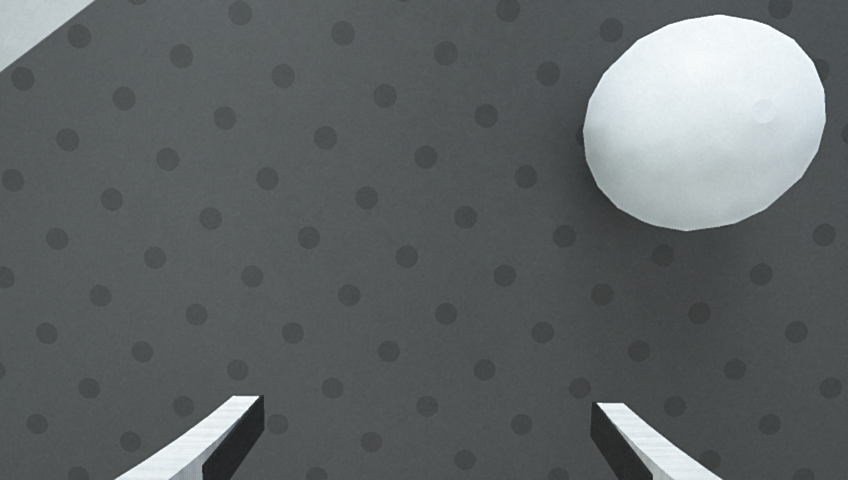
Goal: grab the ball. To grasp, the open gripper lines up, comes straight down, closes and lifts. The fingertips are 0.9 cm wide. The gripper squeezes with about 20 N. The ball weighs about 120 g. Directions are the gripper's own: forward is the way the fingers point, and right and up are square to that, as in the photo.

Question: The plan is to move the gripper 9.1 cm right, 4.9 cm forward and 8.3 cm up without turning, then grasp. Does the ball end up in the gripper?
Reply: Yes

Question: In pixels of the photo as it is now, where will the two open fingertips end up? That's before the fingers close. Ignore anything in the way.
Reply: [575, 118] and [823, 121]

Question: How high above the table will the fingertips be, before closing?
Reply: 4.6 cm

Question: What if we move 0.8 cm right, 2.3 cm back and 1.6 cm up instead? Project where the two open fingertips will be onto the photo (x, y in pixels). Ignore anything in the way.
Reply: [261, 394] and [675, 402]

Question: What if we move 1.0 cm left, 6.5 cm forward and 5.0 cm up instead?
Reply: [294, 208] and [511, 211]

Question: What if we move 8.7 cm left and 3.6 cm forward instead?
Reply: [46, 356] and [293, 361]

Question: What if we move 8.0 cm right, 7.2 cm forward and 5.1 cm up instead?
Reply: [523, 208] and [735, 211]
